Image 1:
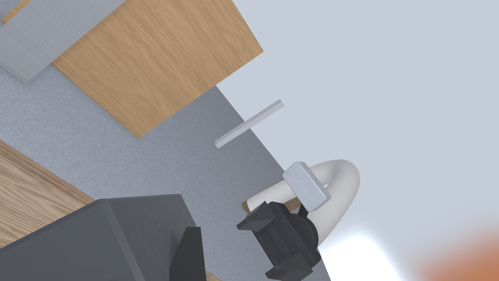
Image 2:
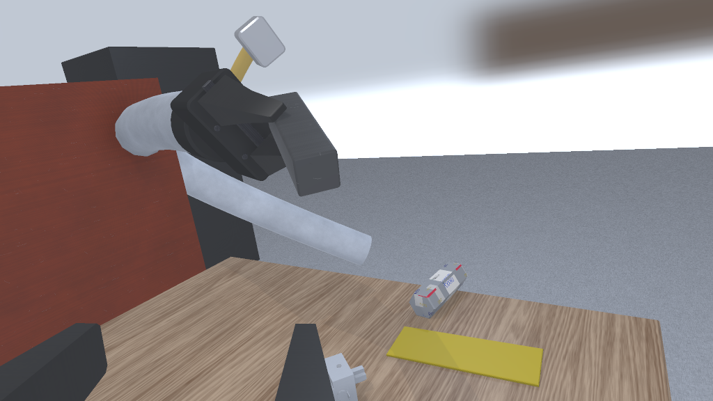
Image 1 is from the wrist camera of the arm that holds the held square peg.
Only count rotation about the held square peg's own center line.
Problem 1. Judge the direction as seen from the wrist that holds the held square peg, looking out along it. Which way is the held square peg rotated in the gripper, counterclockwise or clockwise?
Counterclockwise
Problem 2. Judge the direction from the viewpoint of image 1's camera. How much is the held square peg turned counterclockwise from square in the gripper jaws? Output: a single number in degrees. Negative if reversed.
28.4
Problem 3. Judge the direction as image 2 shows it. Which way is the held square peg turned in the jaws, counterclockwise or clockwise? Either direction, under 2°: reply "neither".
Clockwise
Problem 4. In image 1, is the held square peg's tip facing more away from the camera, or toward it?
Away
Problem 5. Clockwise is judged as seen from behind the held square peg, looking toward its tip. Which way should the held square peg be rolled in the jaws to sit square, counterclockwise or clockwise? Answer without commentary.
Clockwise
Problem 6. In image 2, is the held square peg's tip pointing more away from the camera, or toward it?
Toward
